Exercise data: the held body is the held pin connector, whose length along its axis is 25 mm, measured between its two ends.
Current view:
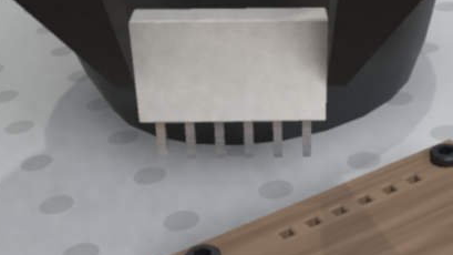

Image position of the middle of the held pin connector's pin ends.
[235, 155]

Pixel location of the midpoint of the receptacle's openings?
[351, 204]

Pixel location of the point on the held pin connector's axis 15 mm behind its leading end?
[231, 74]

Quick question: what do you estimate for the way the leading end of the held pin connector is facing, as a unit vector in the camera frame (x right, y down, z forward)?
[0.01, 0.82, 0.58]

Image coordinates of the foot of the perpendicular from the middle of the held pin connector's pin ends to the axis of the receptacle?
[351, 190]

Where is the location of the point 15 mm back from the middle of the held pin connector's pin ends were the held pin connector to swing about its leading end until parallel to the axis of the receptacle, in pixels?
[223, 77]

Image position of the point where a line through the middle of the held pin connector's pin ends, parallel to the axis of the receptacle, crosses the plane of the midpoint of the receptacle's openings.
[237, 169]

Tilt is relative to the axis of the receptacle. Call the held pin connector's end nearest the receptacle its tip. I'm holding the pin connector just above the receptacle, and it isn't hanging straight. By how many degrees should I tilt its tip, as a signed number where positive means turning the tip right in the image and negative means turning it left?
5°

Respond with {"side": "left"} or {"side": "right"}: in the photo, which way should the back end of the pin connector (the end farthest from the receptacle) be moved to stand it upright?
{"side": "left"}

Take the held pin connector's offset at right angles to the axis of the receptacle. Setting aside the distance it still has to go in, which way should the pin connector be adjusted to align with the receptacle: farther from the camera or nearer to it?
Nearer

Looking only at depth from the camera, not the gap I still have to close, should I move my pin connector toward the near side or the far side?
Toward the near side.

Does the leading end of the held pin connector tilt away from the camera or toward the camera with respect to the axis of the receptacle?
toward

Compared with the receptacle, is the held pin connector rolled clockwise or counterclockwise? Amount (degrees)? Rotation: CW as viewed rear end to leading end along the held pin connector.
clockwise, 30 deg
